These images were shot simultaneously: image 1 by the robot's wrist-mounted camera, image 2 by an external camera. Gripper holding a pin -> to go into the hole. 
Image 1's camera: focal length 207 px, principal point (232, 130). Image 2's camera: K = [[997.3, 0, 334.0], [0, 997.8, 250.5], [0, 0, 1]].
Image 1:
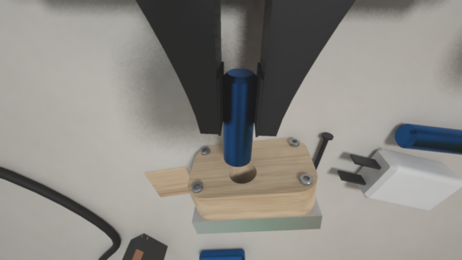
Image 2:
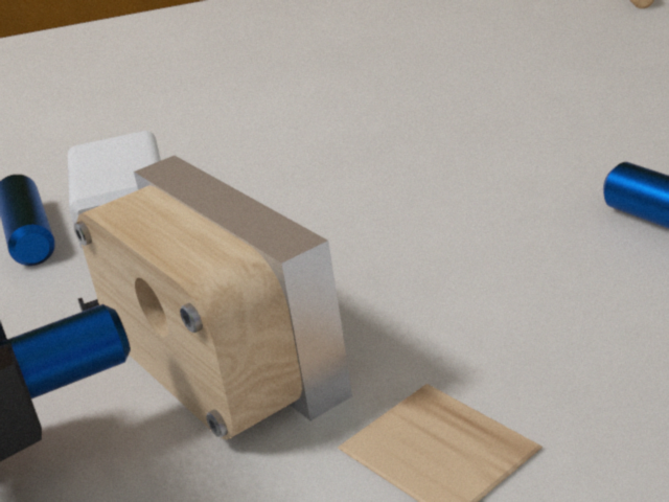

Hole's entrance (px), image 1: (242, 172)
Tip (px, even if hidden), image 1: (237, 160)
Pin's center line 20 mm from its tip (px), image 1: (238, 122)
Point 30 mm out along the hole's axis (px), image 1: (232, 118)
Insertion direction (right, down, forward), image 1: [0.16, 0.81, 0.56]
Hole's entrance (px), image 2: (151, 307)
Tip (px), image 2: (122, 330)
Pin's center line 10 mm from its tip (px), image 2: (72, 349)
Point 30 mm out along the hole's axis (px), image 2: (7, 375)
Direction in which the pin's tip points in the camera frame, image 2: [0.88, -0.33, 0.34]
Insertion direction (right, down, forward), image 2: [0.79, -0.39, 0.47]
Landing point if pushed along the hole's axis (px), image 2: (155, 313)
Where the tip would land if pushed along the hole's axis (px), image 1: (239, 171)

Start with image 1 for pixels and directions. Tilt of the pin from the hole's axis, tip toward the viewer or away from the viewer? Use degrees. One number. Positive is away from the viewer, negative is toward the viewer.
1

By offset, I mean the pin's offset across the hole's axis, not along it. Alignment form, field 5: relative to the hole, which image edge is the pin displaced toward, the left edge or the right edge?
Left edge

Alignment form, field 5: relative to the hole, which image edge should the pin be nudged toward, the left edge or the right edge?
Right edge

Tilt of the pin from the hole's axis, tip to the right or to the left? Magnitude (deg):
10 degrees left

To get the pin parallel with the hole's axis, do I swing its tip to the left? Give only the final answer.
No

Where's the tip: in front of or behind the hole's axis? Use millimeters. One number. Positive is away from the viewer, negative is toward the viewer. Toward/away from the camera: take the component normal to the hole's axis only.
1

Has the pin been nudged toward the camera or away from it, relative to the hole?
Away from it

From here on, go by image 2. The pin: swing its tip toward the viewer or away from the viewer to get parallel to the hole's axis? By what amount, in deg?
8 degrees away

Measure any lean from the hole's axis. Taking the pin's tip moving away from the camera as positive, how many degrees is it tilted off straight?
-8°
